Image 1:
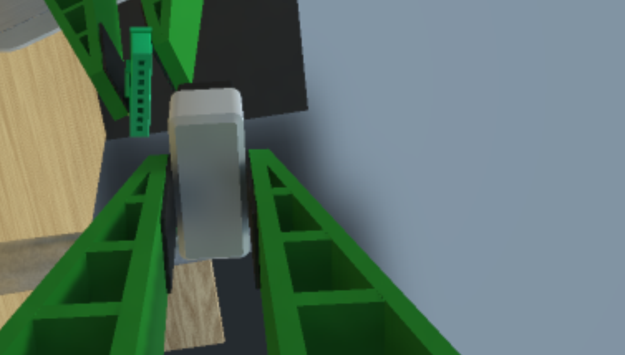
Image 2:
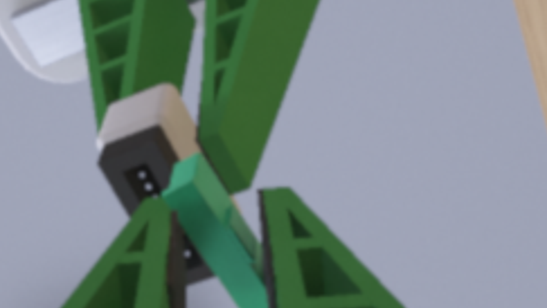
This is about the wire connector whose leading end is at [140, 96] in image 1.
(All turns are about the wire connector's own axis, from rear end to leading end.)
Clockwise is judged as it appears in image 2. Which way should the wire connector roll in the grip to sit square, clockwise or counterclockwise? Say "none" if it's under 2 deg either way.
clockwise
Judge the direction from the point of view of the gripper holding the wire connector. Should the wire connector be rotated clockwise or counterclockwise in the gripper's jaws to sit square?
clockwise
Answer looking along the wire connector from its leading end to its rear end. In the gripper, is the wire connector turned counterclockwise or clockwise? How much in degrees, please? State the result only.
clockwise, 27 deg
